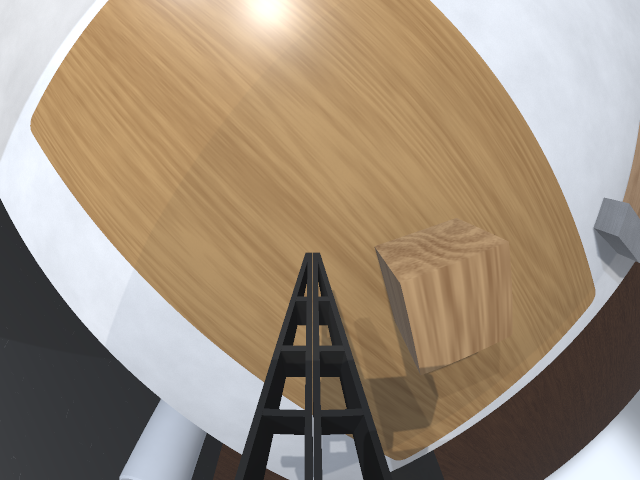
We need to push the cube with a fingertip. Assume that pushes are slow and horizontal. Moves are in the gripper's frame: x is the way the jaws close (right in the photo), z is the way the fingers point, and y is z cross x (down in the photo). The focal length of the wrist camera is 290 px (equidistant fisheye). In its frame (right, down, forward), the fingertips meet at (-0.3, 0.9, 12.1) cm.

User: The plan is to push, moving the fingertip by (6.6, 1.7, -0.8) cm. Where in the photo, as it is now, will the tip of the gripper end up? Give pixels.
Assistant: (451, 295)

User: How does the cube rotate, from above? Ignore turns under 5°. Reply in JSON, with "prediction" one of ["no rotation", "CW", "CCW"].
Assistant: {"prediction": "CW"}
